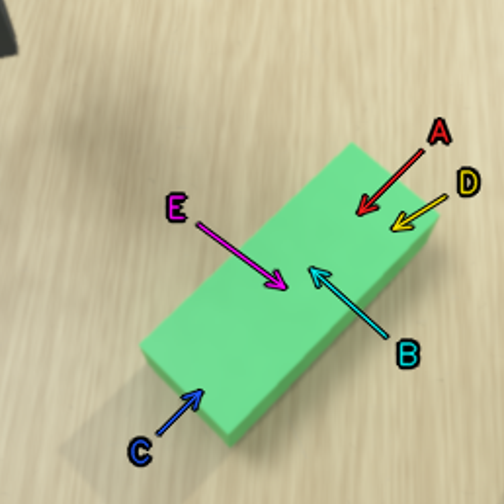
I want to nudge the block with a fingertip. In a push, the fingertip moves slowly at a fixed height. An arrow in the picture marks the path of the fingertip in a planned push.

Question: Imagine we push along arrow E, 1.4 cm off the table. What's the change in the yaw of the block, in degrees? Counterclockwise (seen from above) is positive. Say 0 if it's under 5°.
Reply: 0
